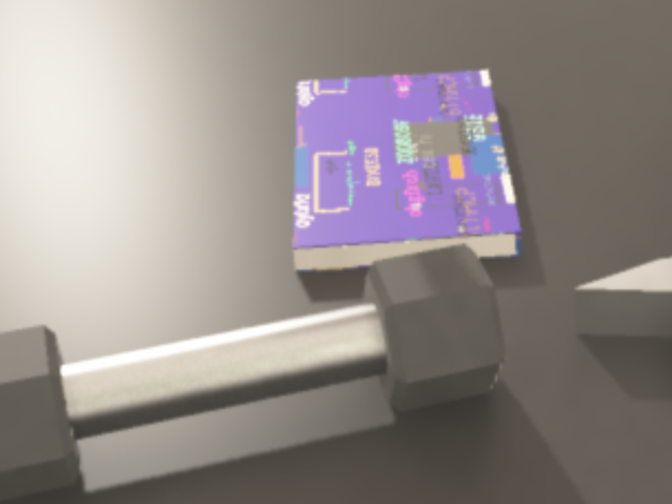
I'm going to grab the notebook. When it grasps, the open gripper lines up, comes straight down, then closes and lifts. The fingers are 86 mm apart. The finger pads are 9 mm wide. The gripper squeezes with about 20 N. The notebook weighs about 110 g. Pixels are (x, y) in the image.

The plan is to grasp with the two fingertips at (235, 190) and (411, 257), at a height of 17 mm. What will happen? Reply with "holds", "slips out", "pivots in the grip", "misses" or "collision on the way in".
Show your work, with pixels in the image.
Way in: clear.
Between the pads: nothing. They close 6 mm short of it.
Answer: misses
